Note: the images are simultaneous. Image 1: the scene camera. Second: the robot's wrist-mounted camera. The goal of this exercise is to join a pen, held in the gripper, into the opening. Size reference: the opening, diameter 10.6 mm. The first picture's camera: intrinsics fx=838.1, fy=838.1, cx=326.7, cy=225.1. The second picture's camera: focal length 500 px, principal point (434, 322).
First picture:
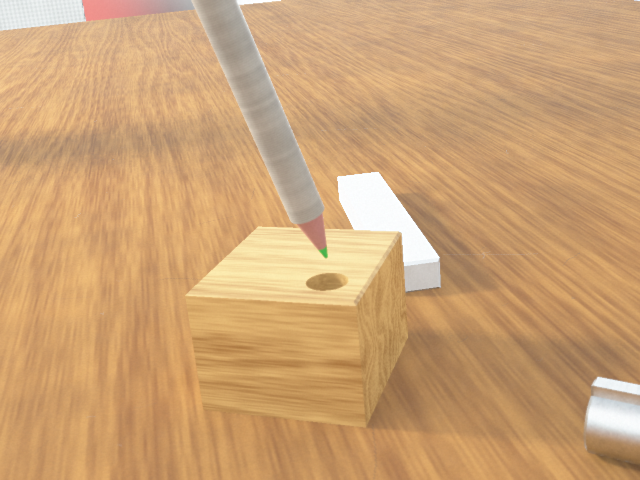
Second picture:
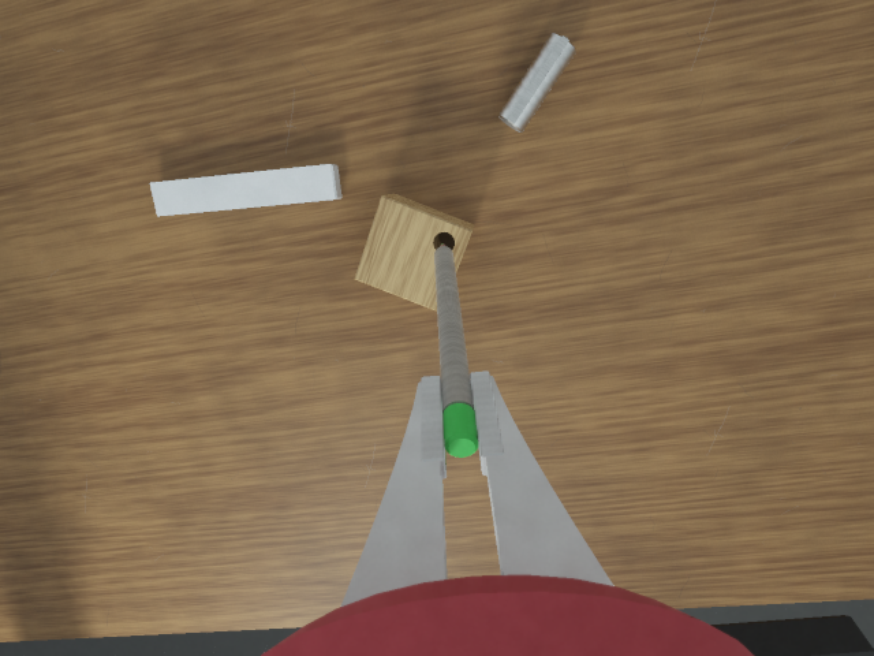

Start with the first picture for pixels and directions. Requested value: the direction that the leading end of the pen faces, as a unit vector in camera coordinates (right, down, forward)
[0.35, 0.82, 0.45]

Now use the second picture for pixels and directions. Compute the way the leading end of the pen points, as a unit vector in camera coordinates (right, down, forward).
[-0.02, -0.53, 0.85]

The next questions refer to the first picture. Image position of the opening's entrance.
(327, 281)

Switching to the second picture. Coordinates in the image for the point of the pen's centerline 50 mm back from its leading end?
(447, 294)

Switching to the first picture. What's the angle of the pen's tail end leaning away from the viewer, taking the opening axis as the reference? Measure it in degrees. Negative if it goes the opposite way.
-8

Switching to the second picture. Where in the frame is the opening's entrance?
(444, 243)

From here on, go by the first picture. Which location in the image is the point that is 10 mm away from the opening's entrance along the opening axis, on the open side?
(323, 243)

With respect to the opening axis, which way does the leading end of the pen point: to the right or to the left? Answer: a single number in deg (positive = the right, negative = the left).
16

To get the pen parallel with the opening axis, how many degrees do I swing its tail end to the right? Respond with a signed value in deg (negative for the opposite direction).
16

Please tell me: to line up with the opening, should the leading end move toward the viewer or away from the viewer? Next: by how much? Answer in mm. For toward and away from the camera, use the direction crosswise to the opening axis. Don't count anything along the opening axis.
Toward, 0.1 mm

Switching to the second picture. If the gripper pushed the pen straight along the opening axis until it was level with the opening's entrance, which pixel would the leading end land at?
(443, 242)

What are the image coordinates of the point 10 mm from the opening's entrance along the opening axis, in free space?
(442, 245)

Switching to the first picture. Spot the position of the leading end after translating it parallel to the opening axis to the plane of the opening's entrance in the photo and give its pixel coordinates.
(328, 281)

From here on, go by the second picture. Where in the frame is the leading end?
(442, 243)

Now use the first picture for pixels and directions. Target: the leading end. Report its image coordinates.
(326, 257)

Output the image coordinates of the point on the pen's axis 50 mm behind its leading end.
(245, 71)

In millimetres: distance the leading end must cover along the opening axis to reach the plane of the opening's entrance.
6.4 mm

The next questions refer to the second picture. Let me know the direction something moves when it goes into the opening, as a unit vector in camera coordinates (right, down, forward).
[0.11, -0.27, 0.96]

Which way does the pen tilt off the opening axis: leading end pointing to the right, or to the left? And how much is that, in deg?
Left, 7°

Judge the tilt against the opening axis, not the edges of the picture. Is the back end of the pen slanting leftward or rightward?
It slants rightward.
